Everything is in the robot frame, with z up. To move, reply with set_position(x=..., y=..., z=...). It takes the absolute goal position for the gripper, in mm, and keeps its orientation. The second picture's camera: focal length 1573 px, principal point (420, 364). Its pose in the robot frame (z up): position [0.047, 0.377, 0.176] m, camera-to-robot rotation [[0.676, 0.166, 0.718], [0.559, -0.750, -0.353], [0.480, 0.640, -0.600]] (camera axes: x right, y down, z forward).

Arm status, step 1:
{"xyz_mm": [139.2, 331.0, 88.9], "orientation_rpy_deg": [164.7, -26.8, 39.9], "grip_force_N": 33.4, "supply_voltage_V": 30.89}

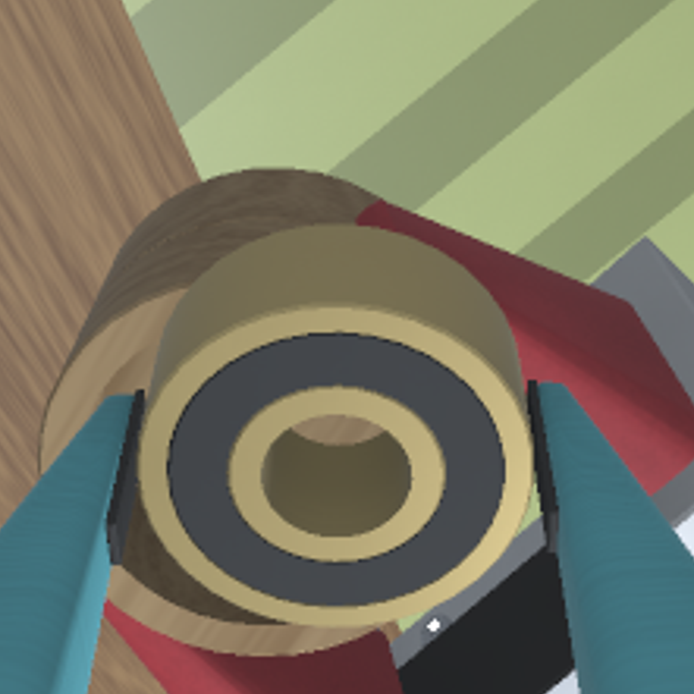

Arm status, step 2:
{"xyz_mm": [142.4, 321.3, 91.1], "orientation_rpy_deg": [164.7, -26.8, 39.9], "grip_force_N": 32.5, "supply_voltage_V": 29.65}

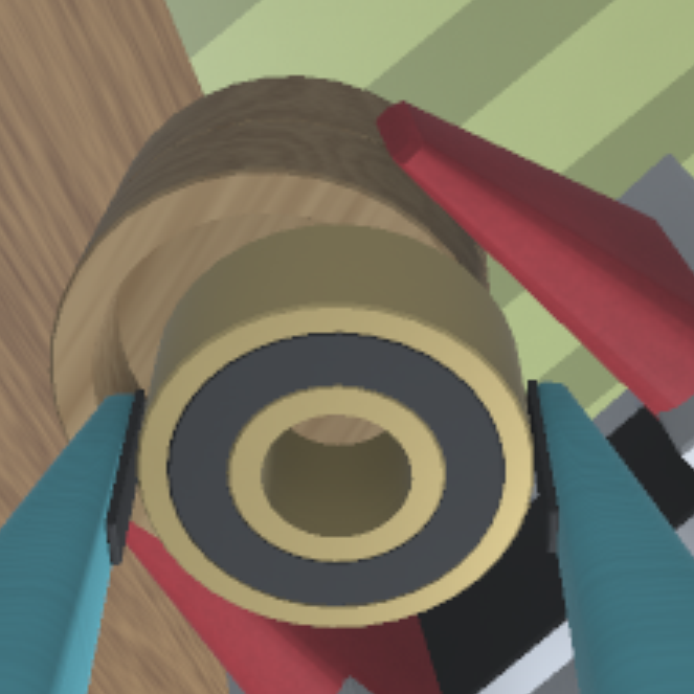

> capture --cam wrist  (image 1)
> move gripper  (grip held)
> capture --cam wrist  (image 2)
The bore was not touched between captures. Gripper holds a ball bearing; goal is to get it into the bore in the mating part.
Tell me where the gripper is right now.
[142.4, 321.3, 91.1]
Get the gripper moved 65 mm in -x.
set_position(x=77.4, y=321.3, z=91.1)
